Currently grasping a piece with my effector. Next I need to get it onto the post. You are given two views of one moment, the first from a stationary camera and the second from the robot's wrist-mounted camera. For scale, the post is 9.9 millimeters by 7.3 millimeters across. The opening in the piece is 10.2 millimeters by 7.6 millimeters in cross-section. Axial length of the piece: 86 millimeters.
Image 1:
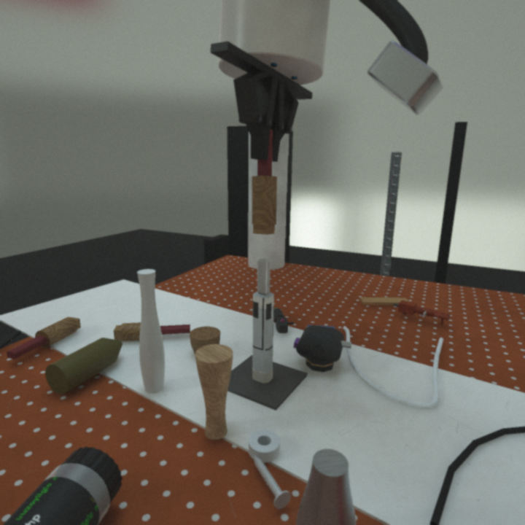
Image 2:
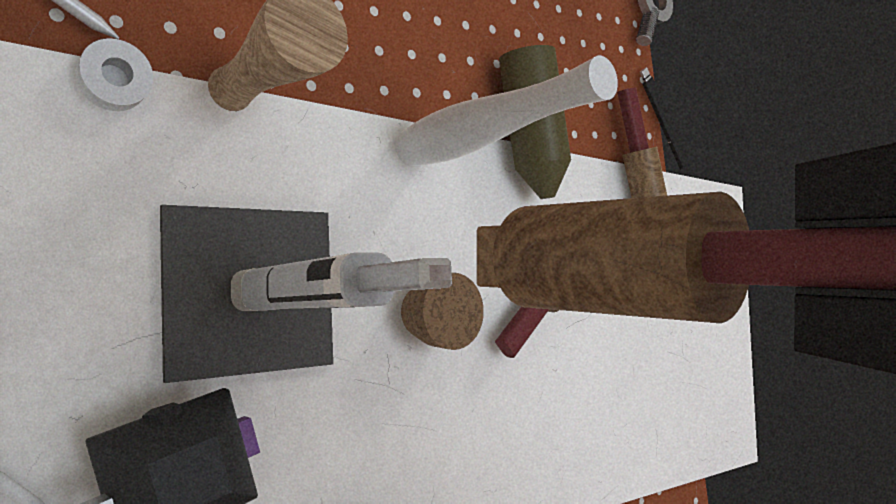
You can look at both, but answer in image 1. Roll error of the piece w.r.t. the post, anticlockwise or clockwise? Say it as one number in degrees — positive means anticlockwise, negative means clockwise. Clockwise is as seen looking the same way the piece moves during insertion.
0.0
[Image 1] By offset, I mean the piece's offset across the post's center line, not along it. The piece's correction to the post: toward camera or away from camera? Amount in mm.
Away from camera, 2 mm.
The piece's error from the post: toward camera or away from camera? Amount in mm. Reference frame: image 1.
Toward camera, 2 mm.
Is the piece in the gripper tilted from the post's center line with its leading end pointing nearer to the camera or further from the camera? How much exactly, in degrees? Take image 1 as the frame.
Nearer, 5.3 degrees
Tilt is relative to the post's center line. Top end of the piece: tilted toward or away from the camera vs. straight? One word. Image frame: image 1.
away
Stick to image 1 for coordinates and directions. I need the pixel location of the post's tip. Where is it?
(263, 258)
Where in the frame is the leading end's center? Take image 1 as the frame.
(263, 233)
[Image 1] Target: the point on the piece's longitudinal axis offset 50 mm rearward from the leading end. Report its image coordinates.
(264, 174)
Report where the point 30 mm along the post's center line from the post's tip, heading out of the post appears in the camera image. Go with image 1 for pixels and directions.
(264, 225)
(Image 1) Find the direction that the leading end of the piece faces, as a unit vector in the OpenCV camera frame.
[-0.01, 0.99, 0.15]
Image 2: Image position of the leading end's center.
(501, 256)
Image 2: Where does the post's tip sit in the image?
(440, 272)
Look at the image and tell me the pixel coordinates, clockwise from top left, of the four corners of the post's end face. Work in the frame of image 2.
(428, 263), (450, 263), (451, 281), (428, 281)
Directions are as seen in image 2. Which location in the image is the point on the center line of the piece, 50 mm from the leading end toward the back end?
(732, 257)
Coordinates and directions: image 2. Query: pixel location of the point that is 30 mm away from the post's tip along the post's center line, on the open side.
(528, 264)
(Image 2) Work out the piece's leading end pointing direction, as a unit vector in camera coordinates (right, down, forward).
[-0.65, 0.00, 0.76]
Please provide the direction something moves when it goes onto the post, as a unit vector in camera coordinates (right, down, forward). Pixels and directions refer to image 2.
[-0.61, 0.08, 0.79]
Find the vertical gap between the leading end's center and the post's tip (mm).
23 mm
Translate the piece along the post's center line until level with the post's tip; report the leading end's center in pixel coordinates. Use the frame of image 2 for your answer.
(436, 263)
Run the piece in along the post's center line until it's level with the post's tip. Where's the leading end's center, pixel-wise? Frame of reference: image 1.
(263, 259)
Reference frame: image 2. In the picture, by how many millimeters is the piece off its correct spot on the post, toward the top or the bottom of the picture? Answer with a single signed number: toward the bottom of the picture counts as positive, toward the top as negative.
-2 mm
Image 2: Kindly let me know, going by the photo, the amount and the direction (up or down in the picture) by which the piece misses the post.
Up, 2 mm
